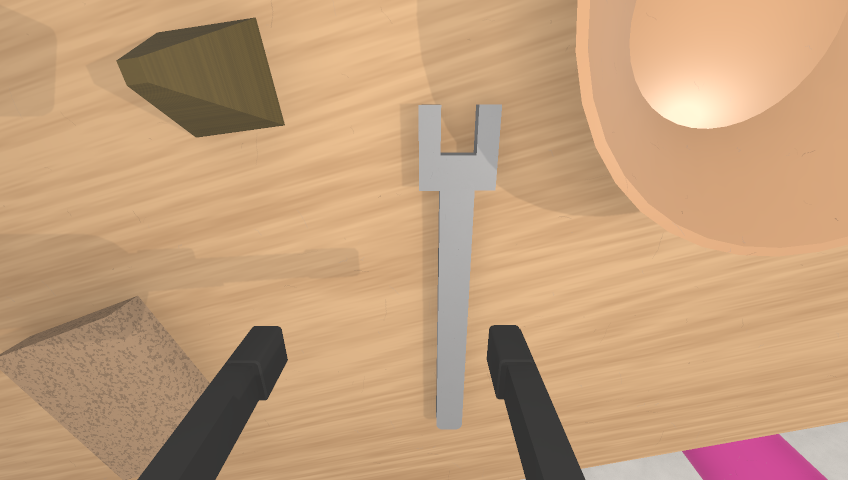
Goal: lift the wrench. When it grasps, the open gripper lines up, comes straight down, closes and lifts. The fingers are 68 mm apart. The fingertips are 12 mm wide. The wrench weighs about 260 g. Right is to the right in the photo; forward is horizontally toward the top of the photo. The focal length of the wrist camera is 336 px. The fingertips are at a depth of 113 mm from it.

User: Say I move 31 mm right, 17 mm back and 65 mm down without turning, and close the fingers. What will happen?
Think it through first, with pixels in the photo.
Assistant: Open fingertips: (395, 288) and (521, 287)
Their height above the table: 6 mm
Way in: clear.
The fingers overlap it by 4 mm from their tips.
Width at the pads: 15 mm
Once gripped, the pads press on it head-on.
Weight: about 260 g
Center of mass: (453, 281), 4 mm horizontally from the middle of where it's gripped
The pads can hold that.
Answer: It's held firmly, and lifts cleanly.

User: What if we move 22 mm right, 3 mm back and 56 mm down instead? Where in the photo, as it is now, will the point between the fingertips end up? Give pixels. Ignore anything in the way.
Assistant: (443, 272)

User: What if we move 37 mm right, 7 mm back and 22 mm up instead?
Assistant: (512, 416)
